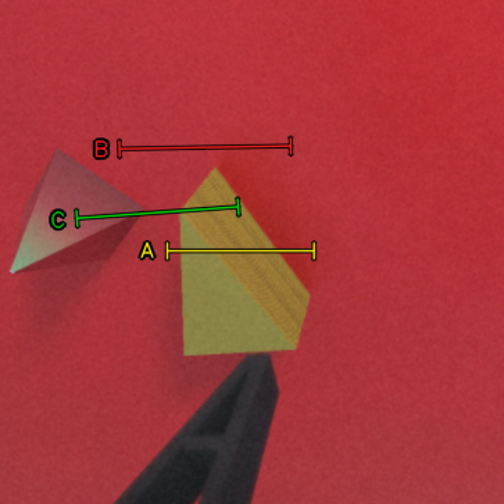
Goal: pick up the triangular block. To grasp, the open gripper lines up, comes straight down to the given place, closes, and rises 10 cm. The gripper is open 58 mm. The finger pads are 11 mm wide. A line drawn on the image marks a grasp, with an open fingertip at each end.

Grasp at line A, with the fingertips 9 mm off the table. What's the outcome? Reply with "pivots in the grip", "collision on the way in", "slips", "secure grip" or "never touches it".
secure grip
